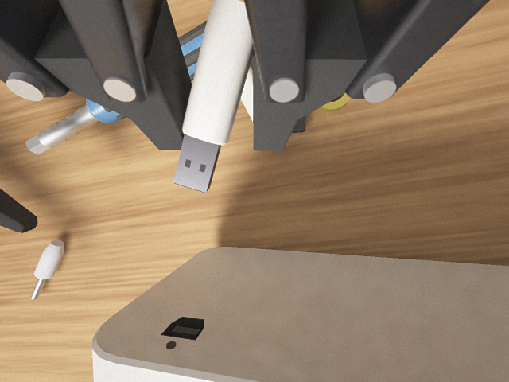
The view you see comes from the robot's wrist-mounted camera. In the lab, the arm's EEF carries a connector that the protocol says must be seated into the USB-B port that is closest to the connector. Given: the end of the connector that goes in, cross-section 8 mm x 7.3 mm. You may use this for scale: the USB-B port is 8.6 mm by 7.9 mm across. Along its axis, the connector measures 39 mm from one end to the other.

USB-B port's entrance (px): (186, 327)
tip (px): (193, 184)
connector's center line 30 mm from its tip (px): (226, 57)
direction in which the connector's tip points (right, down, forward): [-0.30, 0.91, 0.27]
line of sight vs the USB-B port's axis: 58.5°
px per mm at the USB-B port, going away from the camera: 2.5
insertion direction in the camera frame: [-0.01, 1.00, 0.07]
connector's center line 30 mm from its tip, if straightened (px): (192, 60)
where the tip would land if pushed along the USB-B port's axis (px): (195, 314)
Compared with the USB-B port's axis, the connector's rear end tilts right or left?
right
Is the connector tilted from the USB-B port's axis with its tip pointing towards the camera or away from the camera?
away
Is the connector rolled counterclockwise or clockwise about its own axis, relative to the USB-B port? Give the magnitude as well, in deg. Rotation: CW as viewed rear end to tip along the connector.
counterclockwise, 11.6°
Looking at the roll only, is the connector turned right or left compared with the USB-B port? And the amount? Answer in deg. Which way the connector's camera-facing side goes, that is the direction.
right, 11.6°
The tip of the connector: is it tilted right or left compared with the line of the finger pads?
left
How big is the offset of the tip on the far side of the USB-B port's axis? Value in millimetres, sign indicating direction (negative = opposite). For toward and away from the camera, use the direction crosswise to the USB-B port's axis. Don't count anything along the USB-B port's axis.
5
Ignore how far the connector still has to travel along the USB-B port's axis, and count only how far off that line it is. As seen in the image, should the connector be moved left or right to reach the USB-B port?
Left
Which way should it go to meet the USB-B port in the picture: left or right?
Left
